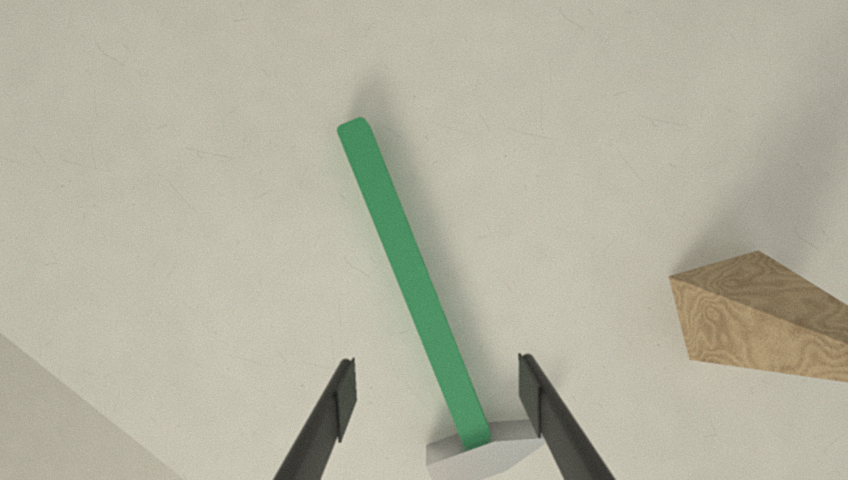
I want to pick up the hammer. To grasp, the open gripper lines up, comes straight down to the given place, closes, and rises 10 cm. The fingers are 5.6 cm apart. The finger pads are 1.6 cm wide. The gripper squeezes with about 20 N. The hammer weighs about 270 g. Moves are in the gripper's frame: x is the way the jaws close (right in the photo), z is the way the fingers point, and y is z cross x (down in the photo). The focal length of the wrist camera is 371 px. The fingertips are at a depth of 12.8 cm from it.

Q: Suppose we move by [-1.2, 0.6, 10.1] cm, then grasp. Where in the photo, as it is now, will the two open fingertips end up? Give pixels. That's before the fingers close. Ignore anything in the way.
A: [369, 312] and [460, 309]

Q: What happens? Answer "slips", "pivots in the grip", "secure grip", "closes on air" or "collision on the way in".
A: closes on air
